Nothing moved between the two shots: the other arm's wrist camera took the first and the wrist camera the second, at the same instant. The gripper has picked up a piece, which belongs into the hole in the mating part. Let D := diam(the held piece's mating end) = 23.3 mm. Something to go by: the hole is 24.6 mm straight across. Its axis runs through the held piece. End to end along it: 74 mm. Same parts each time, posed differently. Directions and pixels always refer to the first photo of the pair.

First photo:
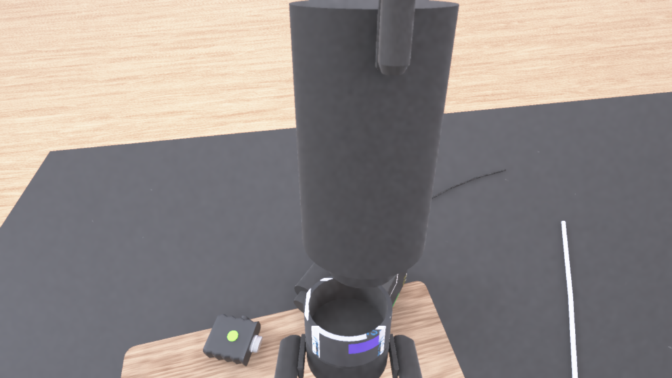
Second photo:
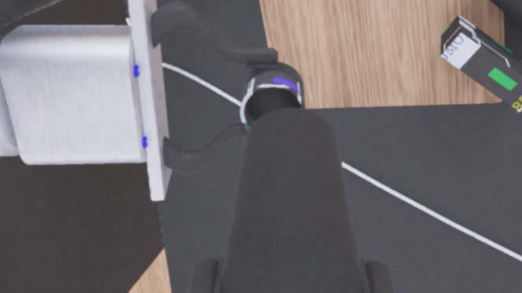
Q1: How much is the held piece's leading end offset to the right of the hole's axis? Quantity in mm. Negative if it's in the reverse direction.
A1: 4
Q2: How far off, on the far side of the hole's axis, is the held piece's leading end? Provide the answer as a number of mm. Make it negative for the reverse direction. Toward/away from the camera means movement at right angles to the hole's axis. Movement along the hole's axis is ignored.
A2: 8
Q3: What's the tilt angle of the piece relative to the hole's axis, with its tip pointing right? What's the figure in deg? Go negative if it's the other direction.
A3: 0
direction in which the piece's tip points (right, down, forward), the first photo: [0.00, 0.87, 0.49]

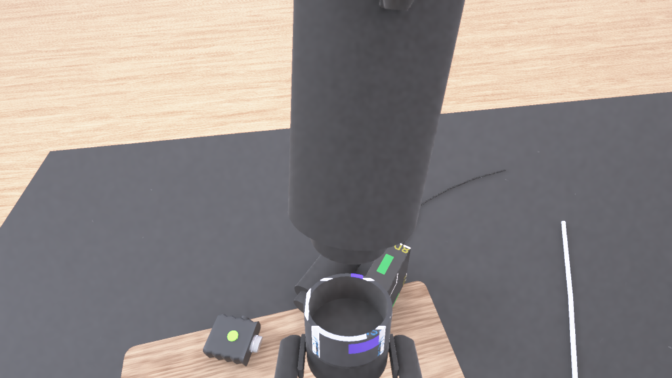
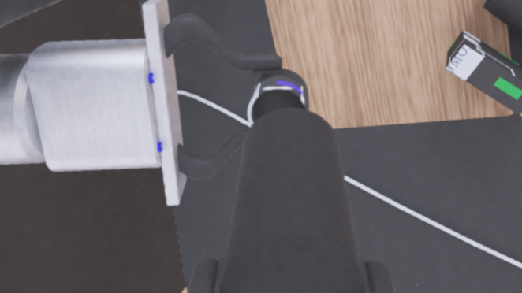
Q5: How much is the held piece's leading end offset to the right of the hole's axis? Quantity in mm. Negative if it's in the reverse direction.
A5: 0
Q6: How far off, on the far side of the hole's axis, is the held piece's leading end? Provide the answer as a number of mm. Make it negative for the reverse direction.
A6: 6
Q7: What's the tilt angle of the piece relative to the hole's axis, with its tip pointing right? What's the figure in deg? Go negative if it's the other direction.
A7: -5
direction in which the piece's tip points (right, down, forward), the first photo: [-0.08, 0.88, 0.47]
